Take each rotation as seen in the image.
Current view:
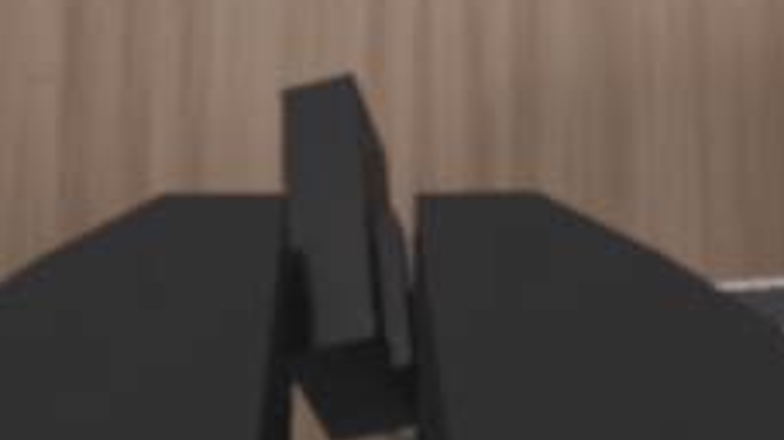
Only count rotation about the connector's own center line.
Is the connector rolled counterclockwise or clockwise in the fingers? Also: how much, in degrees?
counterclockwise, 16°
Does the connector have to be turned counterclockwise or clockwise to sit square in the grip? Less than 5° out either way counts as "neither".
clockwise
